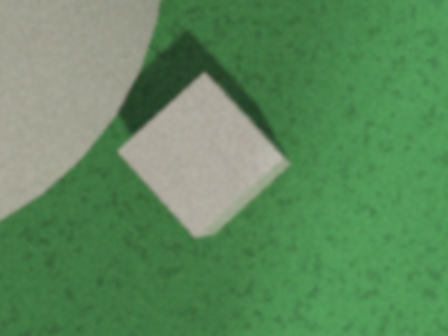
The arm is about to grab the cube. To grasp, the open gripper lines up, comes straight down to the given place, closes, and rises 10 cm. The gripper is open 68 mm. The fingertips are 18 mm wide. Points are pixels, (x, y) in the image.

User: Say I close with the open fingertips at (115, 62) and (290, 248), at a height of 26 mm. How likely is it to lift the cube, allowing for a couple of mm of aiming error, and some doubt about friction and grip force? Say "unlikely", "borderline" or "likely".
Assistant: likely
